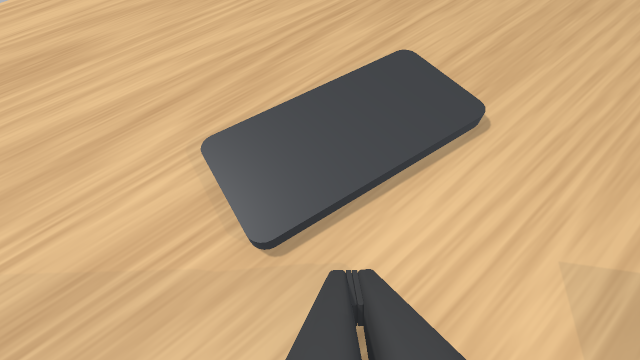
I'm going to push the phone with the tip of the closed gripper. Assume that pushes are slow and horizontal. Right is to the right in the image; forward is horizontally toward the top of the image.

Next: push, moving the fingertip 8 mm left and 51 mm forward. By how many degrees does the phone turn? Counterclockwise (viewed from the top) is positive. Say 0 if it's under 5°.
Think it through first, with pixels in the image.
The push goes from (351, 279) to (329, 169).
In the image, it goes mostly up.
The center of mass is at (347, 131).
The push's line passes left of the center of mass.
Pushing up, left of the center of mass, turns it clockwise.
Answer: -14

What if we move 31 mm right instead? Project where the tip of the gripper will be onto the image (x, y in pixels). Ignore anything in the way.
(433, 279)

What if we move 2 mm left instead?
(346, 279)
